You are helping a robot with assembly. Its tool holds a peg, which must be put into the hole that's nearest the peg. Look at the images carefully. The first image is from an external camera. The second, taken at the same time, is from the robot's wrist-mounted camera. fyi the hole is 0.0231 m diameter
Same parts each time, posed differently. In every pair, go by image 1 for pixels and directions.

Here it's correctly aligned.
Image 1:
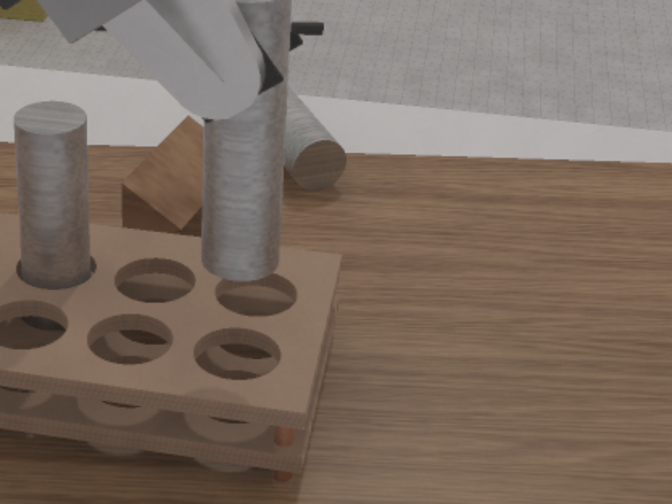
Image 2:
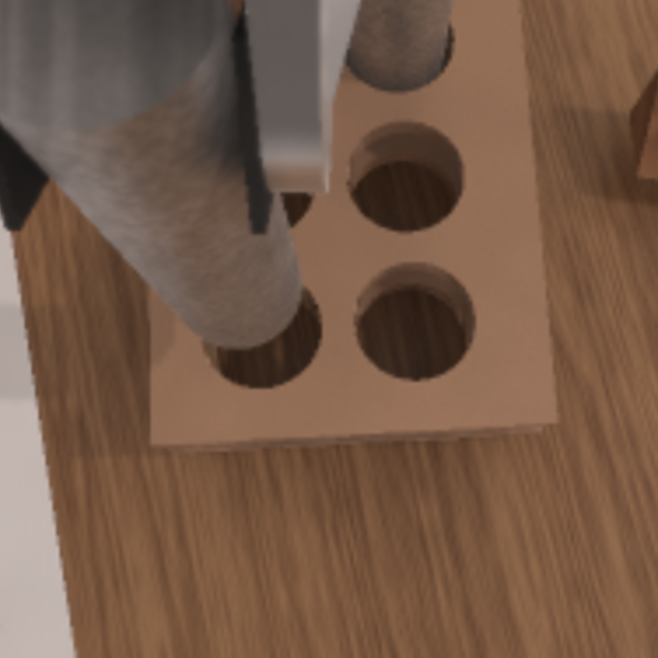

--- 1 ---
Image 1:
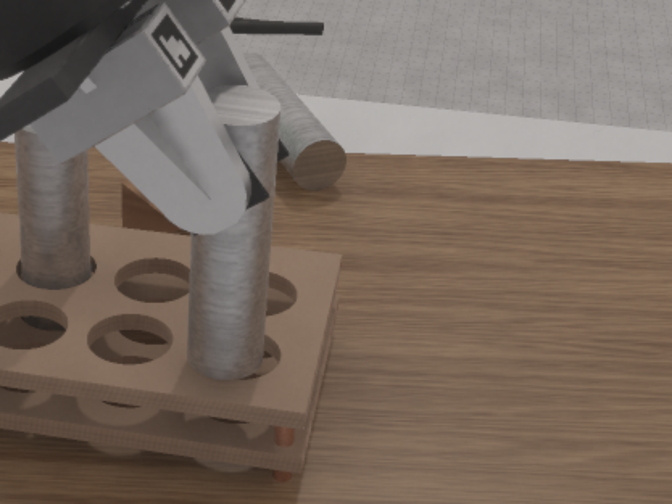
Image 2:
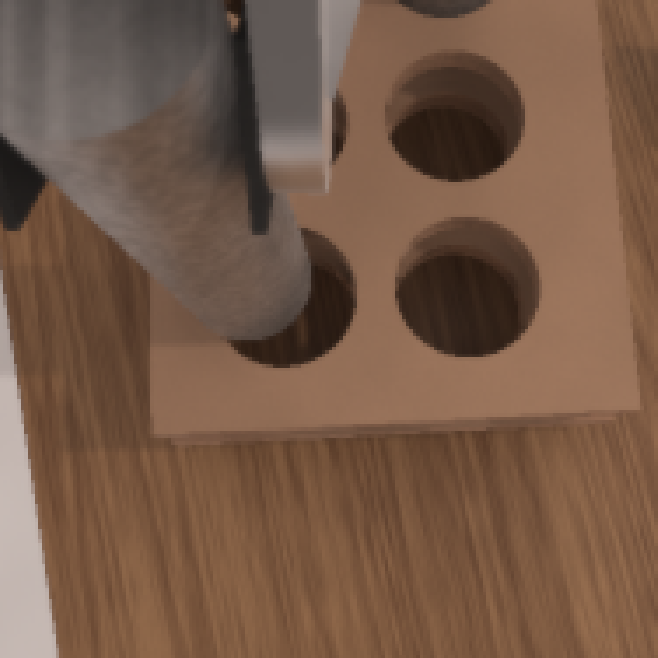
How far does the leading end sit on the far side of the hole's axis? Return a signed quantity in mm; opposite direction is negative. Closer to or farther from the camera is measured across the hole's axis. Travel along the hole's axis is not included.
-4.7
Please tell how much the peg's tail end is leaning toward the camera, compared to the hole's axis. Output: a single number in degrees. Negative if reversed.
2
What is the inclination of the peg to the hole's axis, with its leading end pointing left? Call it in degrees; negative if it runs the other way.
1
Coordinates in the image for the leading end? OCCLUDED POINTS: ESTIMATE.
x=224, y=355
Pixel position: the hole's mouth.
x=237, y=353
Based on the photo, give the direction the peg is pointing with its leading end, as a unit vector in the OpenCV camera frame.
[-0.02, 0.85, 0.53]
